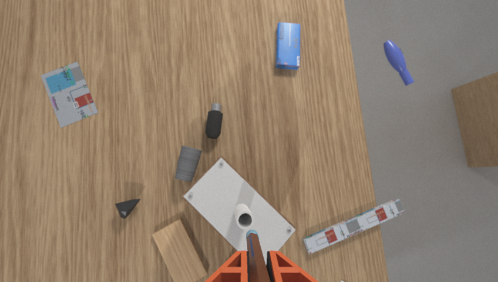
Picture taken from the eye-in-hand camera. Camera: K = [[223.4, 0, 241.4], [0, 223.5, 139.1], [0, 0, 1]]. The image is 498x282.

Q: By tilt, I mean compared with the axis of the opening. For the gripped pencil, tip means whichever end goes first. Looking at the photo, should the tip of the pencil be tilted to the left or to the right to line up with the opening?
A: To the left.

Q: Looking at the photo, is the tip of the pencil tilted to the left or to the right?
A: To the right.

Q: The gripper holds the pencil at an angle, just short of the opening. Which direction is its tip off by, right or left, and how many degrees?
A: Right, 4 degrees
